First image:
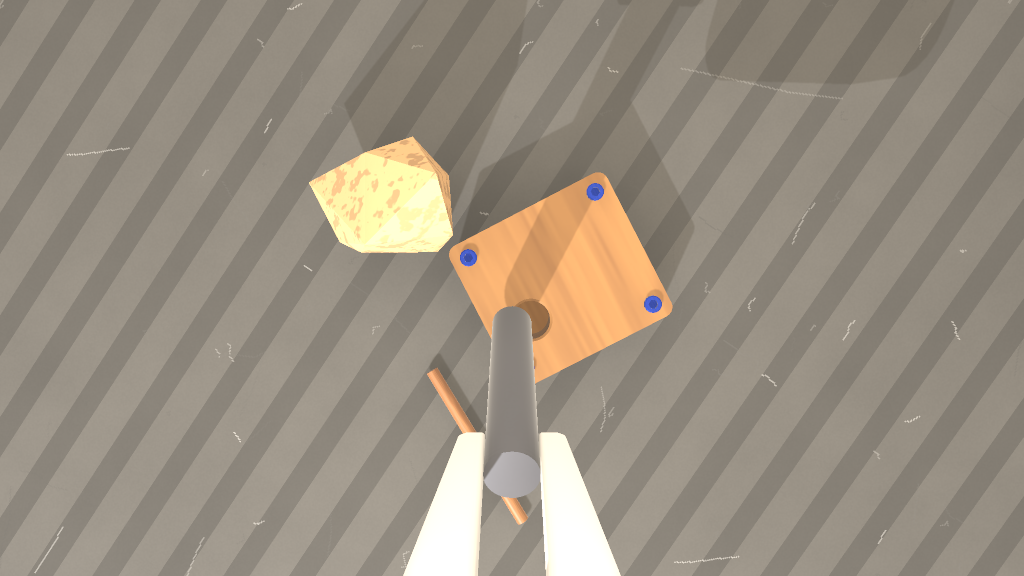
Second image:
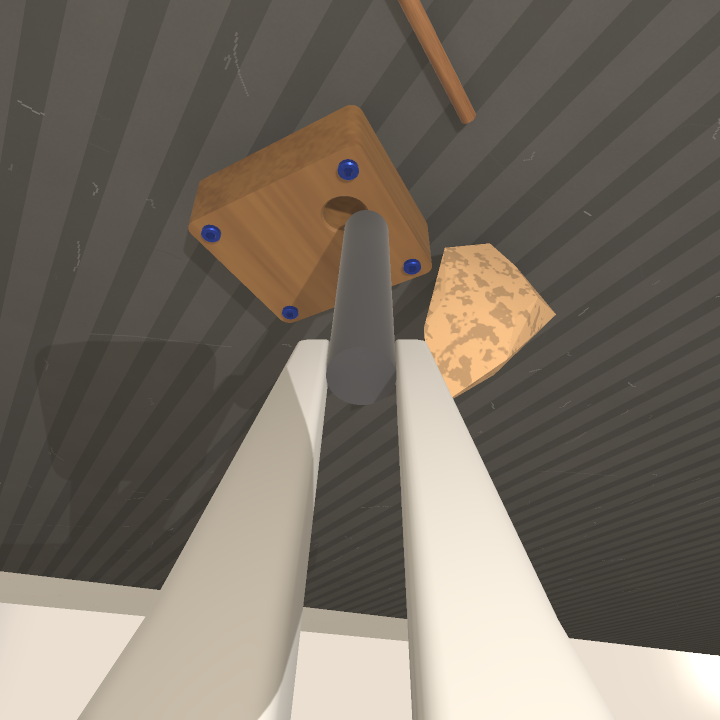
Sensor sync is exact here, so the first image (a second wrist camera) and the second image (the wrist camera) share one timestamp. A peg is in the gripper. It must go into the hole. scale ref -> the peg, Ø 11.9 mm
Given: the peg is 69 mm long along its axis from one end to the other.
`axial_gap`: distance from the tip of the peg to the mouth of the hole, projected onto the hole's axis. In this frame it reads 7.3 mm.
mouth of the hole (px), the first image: (531, 320)
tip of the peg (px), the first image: (511, 323)
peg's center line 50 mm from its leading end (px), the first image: (511, 419)
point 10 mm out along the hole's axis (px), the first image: (531, 322)
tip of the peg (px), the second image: (366, 231)
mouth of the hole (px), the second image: (344, 215)
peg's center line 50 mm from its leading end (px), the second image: (363, 321)
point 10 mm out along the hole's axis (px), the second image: (344, 240)
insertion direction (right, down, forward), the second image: [-0.02, -0.82, 0.57]
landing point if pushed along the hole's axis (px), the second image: (365, 213)
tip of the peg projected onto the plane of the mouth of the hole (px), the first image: (512, 321)
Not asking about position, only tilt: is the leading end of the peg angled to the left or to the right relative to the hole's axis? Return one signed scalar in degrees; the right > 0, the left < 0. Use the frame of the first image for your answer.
-1.3
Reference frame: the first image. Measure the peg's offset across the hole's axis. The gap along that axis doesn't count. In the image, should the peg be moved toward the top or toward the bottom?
Top
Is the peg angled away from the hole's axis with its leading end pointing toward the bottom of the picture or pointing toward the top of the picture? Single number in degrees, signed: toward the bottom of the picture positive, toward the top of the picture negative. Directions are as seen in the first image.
-21.9
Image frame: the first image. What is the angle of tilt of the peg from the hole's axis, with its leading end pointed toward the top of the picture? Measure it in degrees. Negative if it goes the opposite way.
21.9
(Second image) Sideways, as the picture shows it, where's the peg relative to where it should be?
Too far right
